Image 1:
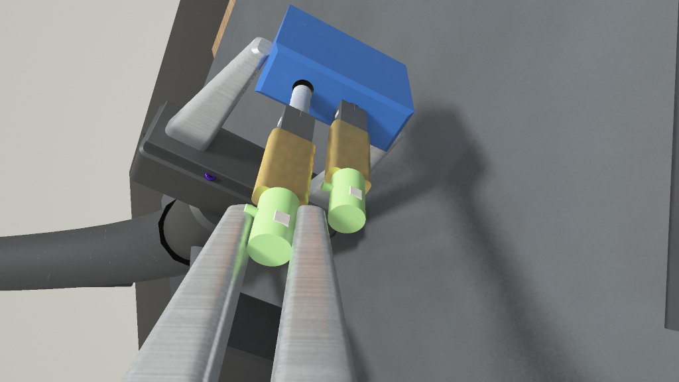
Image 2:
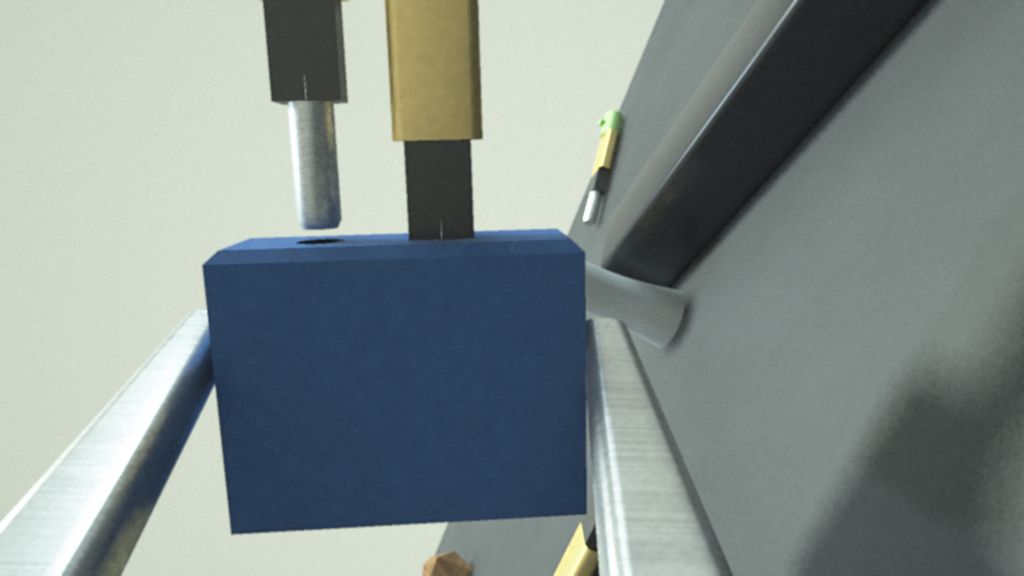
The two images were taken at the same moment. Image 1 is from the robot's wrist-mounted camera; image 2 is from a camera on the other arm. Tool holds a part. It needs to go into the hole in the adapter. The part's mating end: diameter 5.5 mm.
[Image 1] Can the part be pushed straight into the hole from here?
Yes. It's lined up and straight, so slide it straight in.
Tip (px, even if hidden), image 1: [302, 92]
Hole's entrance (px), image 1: [303, 89]
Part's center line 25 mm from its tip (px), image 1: [293, 137]
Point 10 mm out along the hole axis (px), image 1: [299, 105]
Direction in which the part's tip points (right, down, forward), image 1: [0.03, -0.62, 0.78]
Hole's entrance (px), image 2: [321, 241]
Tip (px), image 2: [320, 228]
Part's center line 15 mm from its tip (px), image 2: [311, 107]
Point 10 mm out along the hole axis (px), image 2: [315, 162]
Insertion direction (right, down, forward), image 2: [0.02, 0.98, 0.19]
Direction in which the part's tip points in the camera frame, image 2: [0.02, 0.98, 0.19]
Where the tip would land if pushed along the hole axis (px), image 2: [321, 241]
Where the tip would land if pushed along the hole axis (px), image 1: [303, 89]
